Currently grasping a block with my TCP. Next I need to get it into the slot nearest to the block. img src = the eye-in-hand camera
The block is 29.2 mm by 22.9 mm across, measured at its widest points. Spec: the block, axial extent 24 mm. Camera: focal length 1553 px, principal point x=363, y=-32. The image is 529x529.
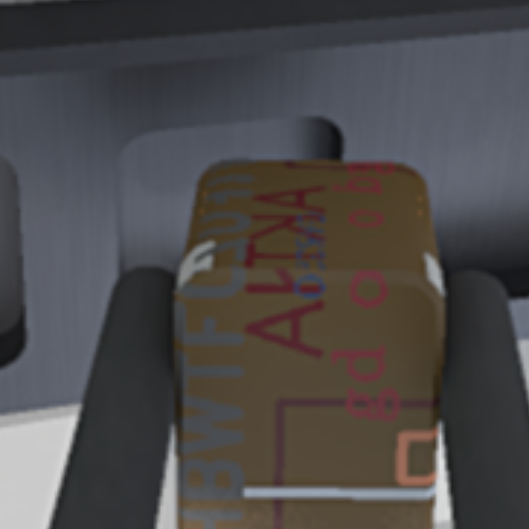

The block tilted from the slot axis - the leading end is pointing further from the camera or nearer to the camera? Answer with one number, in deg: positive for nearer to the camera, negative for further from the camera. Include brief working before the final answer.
Leading end at x=310, y=290
20 mm back along its center line: x=307, y=403
If it were straight, that would be at x=360, y=443
The difference has a component of 44.2 px nearer to the camera
At about 7.51 px/mm, that's 44.2 / 7.51 = 5.9 mm
Its back end leans asin(5.9 / 20) = 17° that way, so its leading end points further from the camera
Answer: -17
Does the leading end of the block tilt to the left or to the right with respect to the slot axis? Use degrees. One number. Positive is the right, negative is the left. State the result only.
10
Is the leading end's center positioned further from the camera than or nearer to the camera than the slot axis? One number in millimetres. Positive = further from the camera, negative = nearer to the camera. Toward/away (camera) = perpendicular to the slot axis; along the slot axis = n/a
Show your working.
Leading end at x=310, y=290, slot at x=229, y=236
Gap along the axis ≈ 12.3 mm
Pushed straight in, it lands at x=284, y=211
Its miss has a component of 7.7 px nearer to the camera
Scale that way ≈ 6.97 px/mm
Offset = 7.7 / 6.97 = 1.1 mm
Answer: -1.1
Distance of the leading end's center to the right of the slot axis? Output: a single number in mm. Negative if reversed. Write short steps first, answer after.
Leading end at x=310, y=290, slot at x=229, y=236
Gap along the axis ≈ 12.3 mm
Pushed straight in, it lands at x=284, y=211
Its miss has a component of 59.7 px to the right
Scale that way ≈ 9.42 px/mm
Offset = 59.7 / 9.42 = 6.3 mm
Answer: 6.3
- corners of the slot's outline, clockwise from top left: x=115, y=135, x=347, y=111, x=330, y=325, x=119, y=354
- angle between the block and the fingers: 0°
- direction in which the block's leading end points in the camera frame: [-0.02, -0.30, 0.95]
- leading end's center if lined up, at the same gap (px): x=252, y=317
